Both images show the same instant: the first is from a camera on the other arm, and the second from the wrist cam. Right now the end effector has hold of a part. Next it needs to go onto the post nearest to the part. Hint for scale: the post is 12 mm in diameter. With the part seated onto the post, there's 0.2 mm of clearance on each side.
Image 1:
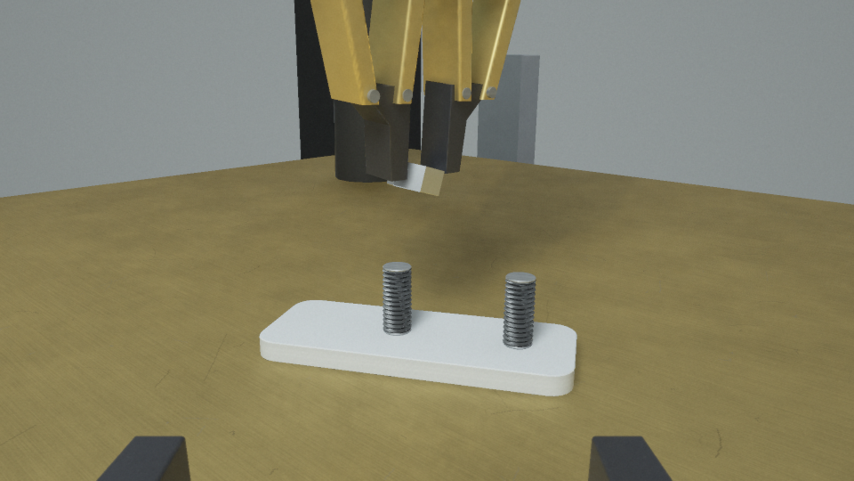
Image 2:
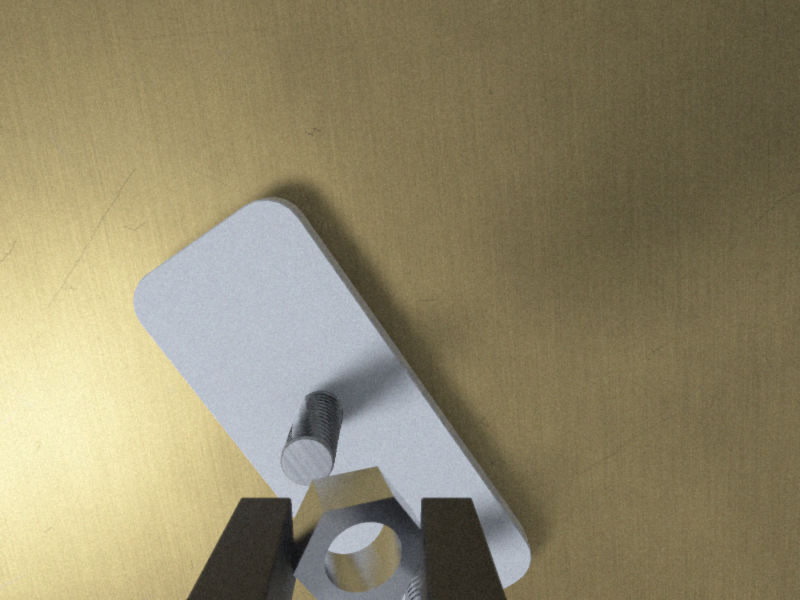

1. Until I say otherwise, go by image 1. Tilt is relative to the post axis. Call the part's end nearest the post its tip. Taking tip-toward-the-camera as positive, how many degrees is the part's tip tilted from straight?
10 degrees
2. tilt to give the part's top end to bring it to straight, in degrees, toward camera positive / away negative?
+10°
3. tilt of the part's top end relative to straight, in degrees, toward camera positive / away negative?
-10°
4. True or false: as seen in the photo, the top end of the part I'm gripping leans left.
False
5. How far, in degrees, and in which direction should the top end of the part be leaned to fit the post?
13° to the left
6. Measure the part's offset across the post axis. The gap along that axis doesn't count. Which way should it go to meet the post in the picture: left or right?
Left
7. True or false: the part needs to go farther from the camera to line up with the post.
False
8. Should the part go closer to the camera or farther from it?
Closer
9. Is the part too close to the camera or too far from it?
Too far
